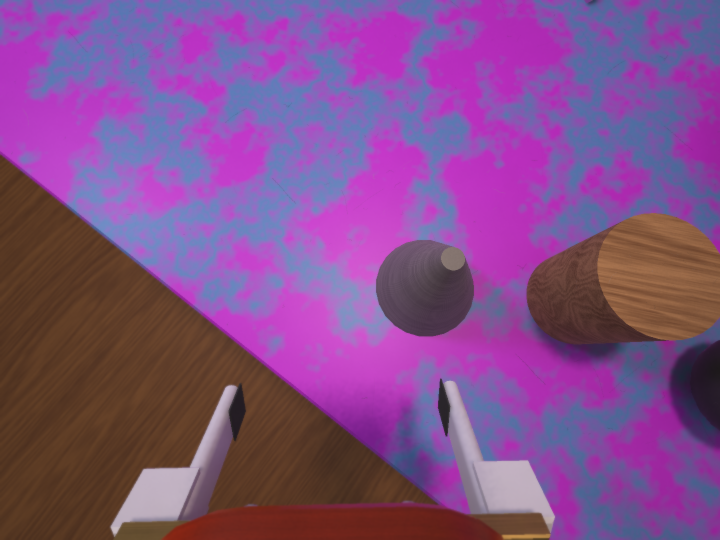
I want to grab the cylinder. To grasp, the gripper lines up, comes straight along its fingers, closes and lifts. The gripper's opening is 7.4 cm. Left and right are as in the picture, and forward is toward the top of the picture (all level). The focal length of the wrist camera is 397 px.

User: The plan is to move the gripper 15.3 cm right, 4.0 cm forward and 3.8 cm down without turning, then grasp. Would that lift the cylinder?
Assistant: Yes.
